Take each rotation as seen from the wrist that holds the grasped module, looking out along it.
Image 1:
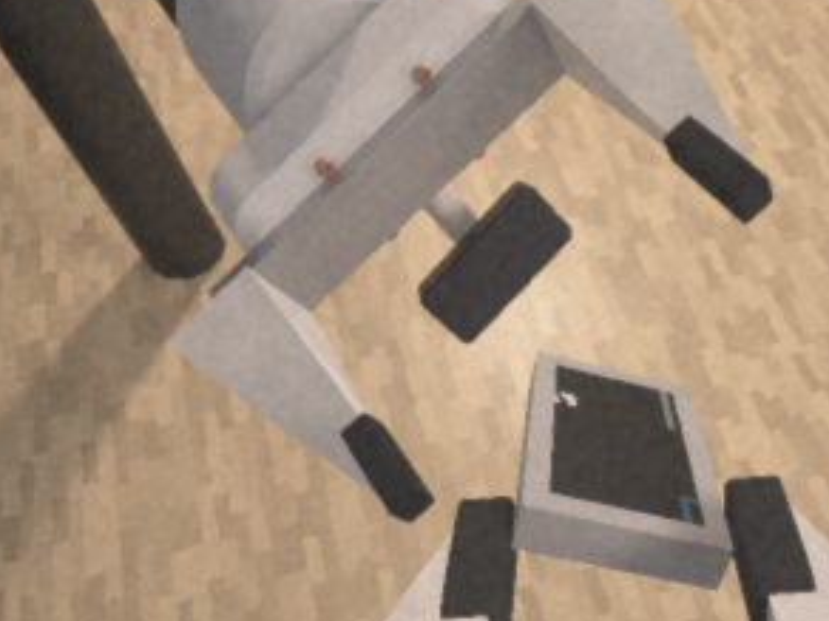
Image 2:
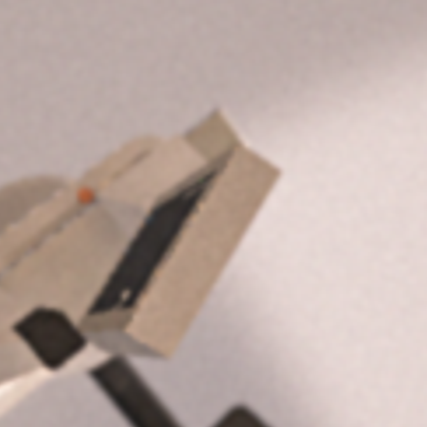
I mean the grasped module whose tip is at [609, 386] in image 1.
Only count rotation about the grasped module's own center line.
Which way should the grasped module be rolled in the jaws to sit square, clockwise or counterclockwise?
Counterclockwise

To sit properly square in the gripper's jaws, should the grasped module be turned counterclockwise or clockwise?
Counterclockwise
